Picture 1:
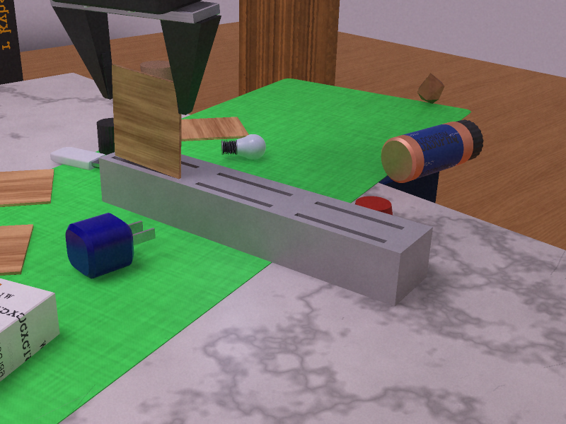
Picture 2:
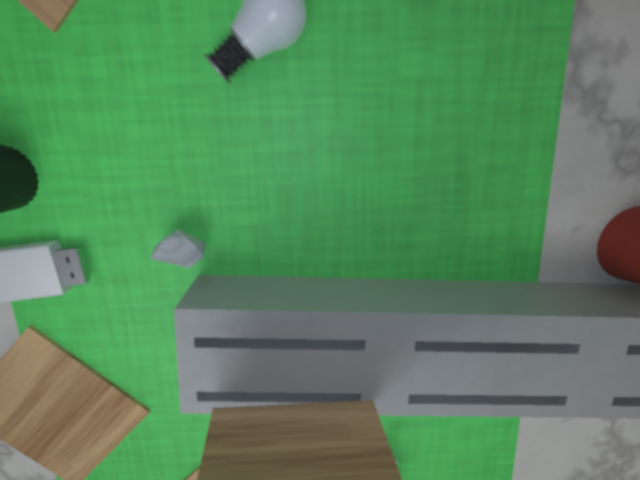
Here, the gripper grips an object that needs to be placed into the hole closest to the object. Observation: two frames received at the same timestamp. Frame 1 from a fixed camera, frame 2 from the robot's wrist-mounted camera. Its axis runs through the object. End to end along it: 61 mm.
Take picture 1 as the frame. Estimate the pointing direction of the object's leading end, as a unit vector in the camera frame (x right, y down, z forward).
[-0.07, 0.89, 0.45]

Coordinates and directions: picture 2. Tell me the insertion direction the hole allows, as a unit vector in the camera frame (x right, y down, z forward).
[-0.03, -0.26, 0.96]

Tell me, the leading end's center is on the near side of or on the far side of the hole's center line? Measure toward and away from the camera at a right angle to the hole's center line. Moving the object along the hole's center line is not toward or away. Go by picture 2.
Far side

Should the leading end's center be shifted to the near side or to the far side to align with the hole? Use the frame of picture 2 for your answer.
Near side

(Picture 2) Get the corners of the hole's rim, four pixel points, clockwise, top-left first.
(196, 391), (361, 393), (360, 403), (196, 401)

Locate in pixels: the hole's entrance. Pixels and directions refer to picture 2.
(279, 397)

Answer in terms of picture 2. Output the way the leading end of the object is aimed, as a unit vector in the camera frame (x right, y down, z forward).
[-0.08, -0.27, 0.96]

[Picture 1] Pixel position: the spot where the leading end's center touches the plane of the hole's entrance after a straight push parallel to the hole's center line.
(147, 169)

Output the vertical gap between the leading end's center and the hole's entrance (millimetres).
1.8 mm

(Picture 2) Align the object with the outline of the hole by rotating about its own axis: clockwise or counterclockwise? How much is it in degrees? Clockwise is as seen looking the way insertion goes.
Clockwise, 1°

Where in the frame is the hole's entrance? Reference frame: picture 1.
(143, 166)

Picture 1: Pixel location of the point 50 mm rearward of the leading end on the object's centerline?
(145, 91)

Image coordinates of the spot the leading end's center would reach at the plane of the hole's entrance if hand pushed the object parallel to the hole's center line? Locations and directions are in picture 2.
(294, 402)

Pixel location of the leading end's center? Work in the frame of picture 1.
(147, 166)

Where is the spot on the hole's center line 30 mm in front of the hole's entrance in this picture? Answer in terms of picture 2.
(274, 471)

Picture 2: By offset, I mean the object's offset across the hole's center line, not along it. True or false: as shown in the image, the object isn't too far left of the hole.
True

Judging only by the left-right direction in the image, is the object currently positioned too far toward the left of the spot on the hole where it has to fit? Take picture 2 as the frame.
No

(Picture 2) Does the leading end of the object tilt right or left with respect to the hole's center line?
Left

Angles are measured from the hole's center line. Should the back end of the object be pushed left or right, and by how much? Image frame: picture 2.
Left, 3°

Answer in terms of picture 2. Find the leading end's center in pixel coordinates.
(294, 406)

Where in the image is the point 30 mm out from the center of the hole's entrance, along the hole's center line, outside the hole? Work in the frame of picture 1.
(141, 121)

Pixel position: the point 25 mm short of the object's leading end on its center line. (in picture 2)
(298, 468)

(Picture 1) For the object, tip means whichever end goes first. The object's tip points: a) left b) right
a

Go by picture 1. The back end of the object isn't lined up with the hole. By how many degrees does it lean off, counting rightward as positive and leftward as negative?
+2°
